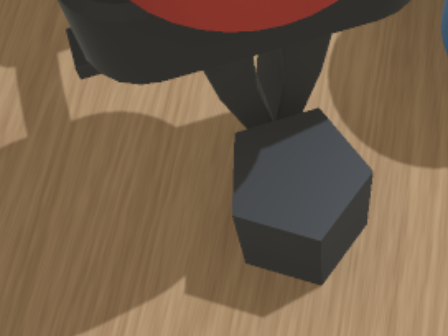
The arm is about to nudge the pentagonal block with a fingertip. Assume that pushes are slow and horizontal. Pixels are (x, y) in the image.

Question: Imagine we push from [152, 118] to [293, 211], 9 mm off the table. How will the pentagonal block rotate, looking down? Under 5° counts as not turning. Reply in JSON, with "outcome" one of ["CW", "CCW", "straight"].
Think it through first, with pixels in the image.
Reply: In the image, it goes mostly right.
The center of mass is at [298, 200]. Projected to the push's height, it's at [299, 215].
The push's line passes through the center of mass.
Pushing right, through the center of mass, slides it with almost no turn.
Answer: {"outcome": "straight"}
